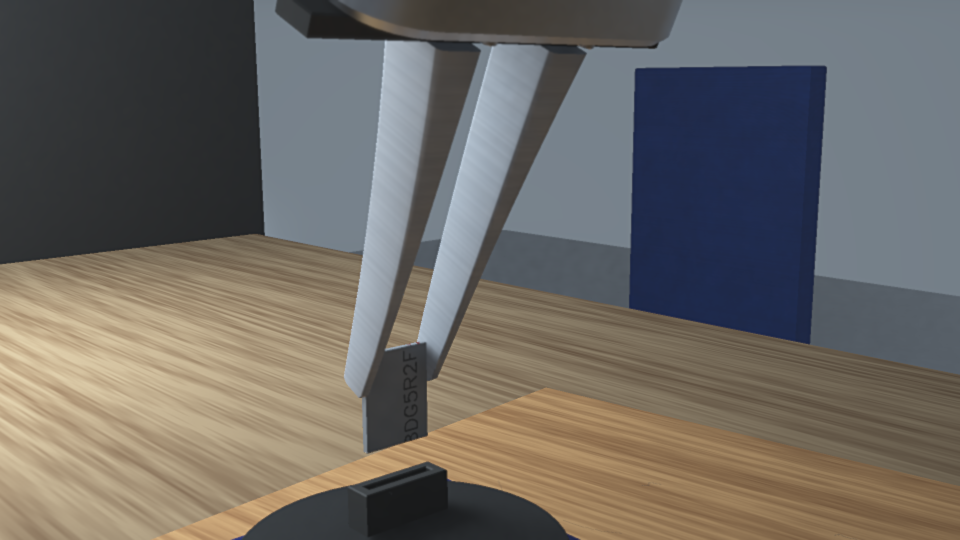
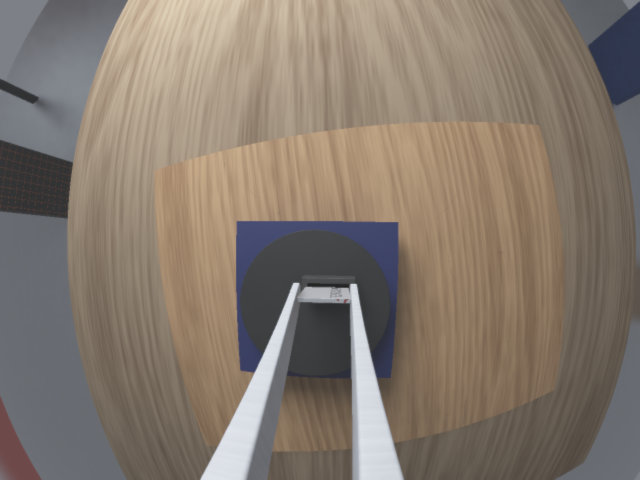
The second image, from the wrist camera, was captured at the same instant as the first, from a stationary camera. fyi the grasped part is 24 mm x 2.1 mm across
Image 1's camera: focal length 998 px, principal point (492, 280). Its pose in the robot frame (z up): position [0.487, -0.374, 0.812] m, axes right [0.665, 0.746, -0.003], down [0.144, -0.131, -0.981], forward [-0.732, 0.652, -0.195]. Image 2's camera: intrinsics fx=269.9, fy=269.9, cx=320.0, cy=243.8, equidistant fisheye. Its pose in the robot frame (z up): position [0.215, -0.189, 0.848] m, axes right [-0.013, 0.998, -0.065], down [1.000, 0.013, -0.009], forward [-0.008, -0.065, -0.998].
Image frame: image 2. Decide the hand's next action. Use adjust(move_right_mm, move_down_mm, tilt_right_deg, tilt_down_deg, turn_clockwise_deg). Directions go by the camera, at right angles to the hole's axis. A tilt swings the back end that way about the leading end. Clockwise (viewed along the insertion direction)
adjust(0.5, 0.2, 0, 0, 0)
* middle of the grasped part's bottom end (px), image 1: (396, 444)
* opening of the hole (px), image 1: (398, 477)
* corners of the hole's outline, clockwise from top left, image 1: (363, 486), (426, 466), (431, 469), (369, 489)
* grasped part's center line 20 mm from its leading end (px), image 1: (395, 384)
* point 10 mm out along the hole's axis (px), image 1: (397, 448)
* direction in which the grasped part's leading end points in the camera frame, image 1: [0.00, 0.98, 0.19]
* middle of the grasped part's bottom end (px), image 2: (326, 289)
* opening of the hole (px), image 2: (328, 286)
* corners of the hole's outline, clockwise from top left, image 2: (307, 283), (349, 284), (349, 289), (307, 288)
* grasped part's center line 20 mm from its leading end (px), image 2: (325, 295)
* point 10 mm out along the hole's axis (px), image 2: (327, 289)
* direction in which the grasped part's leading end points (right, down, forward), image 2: [0.06, 0.01, 1.00]
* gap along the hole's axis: 11.5 mm
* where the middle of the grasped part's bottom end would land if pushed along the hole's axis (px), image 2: (327, 286)
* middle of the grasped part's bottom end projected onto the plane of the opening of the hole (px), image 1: (397, 477)
